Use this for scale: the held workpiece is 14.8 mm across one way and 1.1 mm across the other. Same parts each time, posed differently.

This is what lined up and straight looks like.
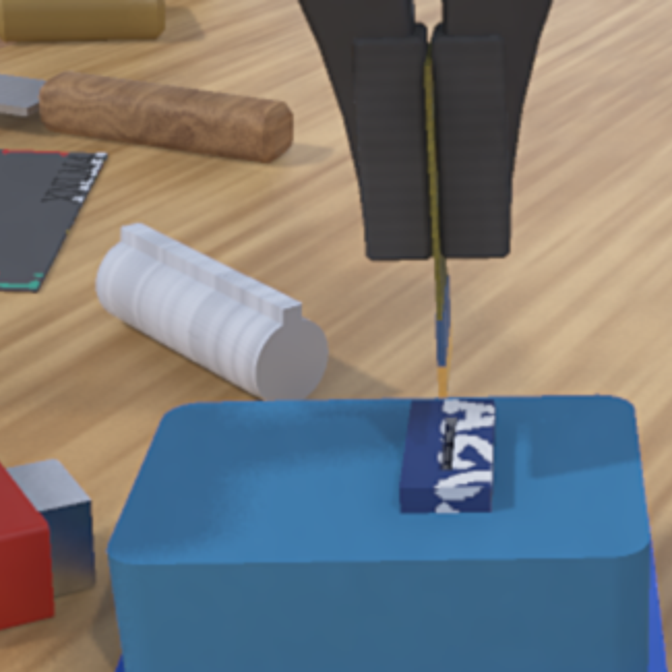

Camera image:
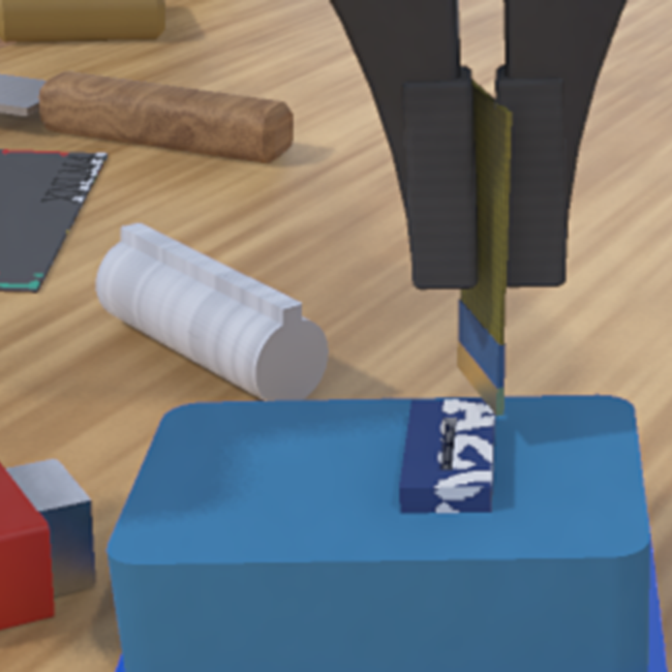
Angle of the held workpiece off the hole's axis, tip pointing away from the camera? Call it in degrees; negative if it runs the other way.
+2.7

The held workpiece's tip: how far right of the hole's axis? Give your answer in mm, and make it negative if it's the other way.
+4

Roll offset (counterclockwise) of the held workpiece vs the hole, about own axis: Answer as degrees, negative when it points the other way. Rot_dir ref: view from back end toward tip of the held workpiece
+21.7
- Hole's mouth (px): (448, 441)
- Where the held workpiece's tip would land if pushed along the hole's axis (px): (480, 403)

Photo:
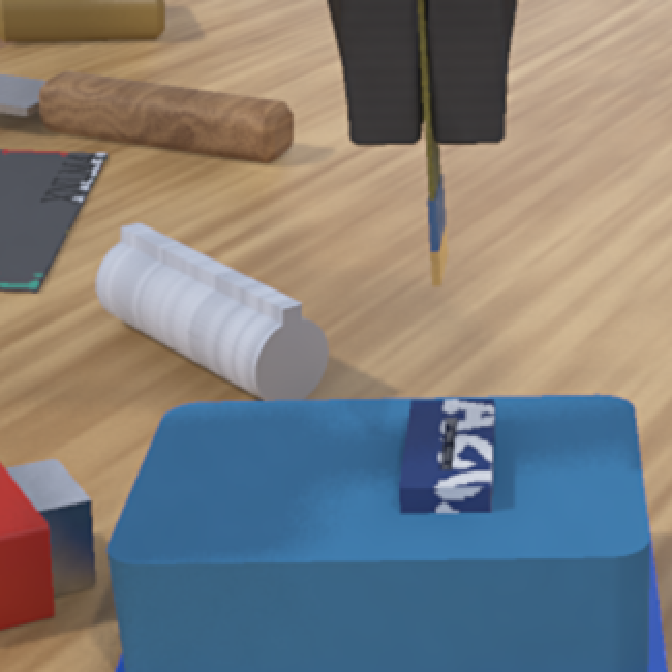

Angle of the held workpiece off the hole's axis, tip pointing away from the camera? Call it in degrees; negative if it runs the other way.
-6.5

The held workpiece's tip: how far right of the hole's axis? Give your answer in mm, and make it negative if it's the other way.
0

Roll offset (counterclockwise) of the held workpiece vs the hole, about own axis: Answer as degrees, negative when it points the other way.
0.0
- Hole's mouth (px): (448, 441)
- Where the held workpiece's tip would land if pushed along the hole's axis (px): (448, 450)

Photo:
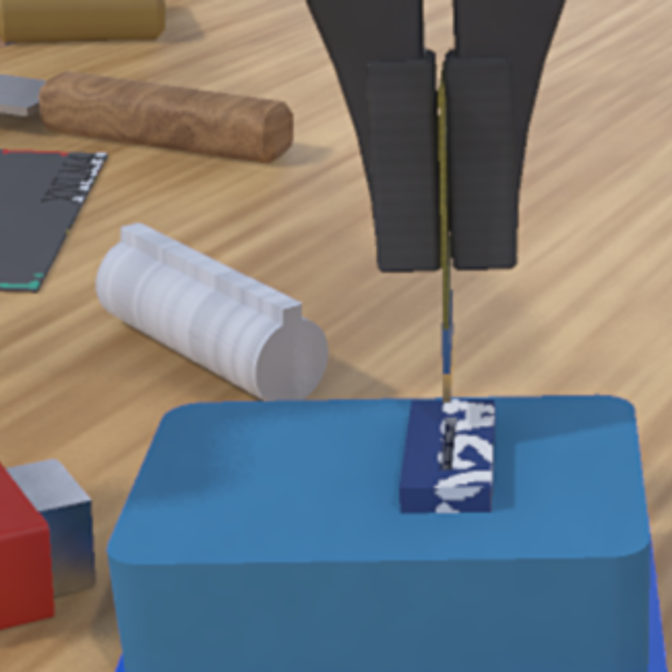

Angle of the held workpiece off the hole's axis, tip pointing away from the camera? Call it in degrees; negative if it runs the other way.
-2.1

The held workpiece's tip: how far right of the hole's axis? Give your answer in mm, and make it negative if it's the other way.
0

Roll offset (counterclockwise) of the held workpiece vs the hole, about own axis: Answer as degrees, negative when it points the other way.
+1.0
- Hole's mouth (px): (448, 441)
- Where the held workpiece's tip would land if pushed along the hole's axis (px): (449, 405)

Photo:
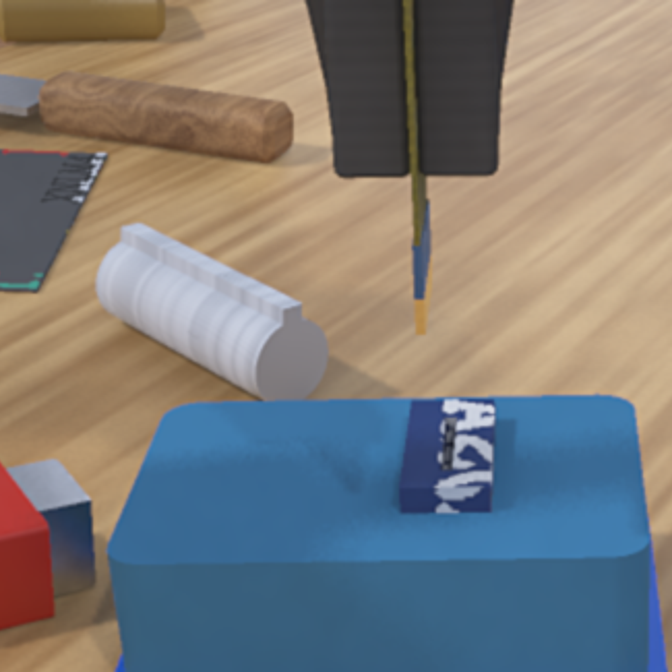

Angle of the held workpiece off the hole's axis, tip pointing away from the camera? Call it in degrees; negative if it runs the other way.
+0.3

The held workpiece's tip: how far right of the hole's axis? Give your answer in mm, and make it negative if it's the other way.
-2

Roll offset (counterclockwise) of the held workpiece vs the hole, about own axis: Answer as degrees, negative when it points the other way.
0.0
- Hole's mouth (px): (448, 441)
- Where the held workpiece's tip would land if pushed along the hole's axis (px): (435, 514)

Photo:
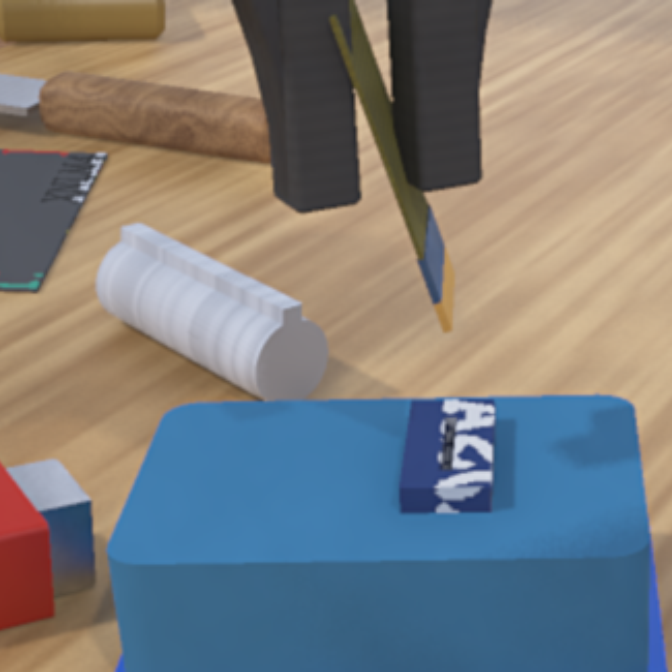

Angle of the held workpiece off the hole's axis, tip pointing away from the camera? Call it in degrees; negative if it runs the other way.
+5.5

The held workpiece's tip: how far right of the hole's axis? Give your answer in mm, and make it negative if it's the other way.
+1

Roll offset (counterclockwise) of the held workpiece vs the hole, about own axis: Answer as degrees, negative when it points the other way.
-0.1
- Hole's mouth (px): (448, 441)
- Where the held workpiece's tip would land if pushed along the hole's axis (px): (455, 435)

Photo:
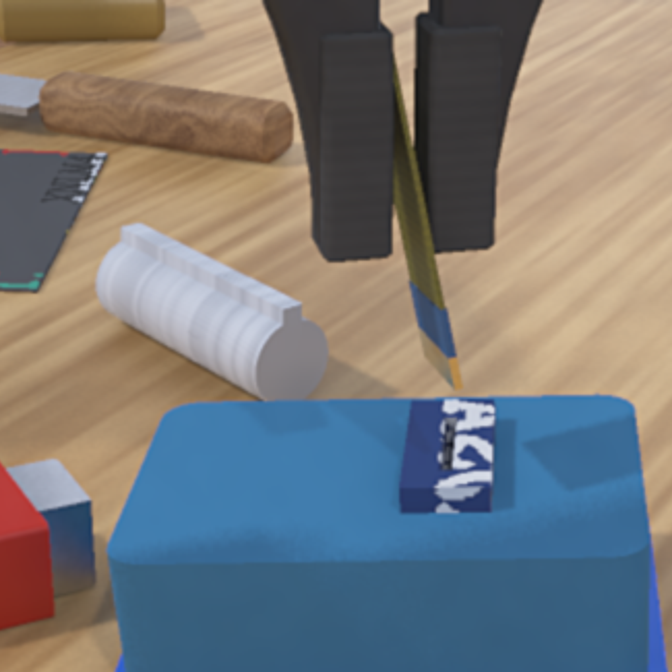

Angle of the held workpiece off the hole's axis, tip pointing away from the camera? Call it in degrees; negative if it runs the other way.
-4.5

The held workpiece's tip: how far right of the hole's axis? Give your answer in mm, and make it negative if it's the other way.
0

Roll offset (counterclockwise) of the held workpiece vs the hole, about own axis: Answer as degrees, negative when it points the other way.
+18.0
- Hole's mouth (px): (448, 441)
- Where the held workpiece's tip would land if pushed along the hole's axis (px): (447, 457)

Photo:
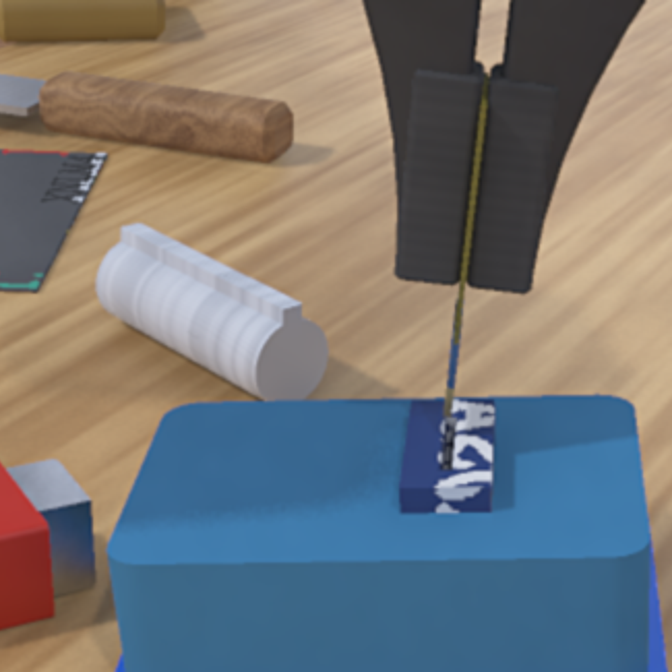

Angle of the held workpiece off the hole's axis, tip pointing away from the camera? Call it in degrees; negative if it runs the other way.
+0.6

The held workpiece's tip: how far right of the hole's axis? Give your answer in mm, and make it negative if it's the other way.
0

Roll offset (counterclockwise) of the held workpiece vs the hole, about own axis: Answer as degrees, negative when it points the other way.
0.0
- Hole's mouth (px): (448, 441)
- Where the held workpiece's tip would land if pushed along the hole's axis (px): (450, 414)
